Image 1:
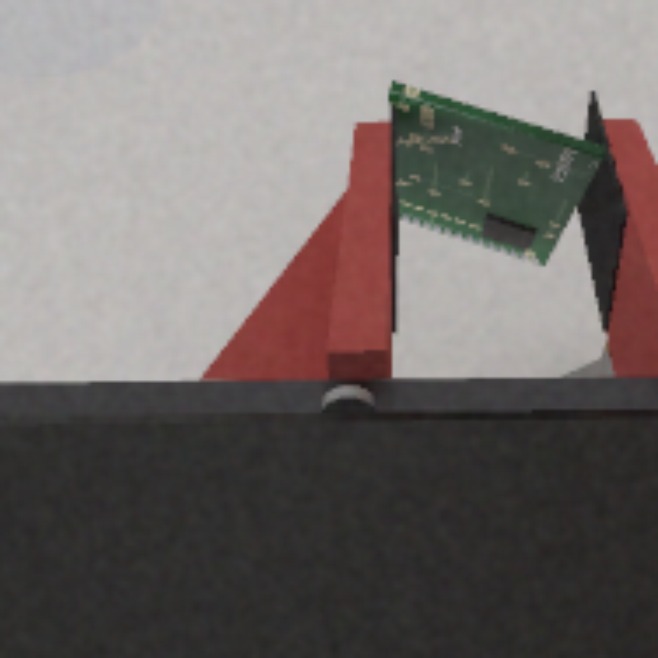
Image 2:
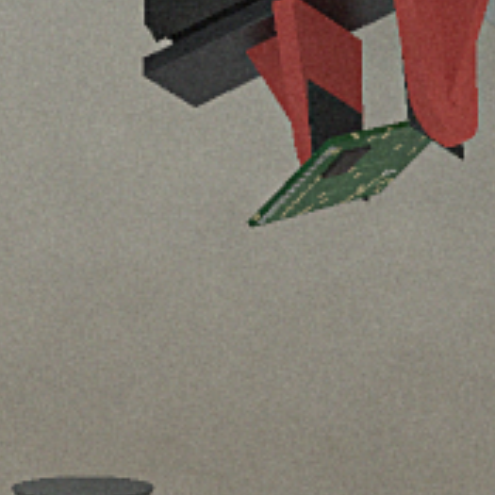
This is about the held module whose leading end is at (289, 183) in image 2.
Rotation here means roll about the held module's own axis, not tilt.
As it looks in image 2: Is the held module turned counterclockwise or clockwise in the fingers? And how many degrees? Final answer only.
19.1 deg counterclockwise
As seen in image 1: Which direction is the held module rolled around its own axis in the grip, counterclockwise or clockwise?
clockwise
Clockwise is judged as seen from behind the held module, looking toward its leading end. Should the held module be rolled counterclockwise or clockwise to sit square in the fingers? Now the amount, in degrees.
19.1 deg counterclockwise
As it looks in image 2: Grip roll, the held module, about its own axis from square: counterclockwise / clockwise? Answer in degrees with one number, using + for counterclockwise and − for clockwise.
19.1
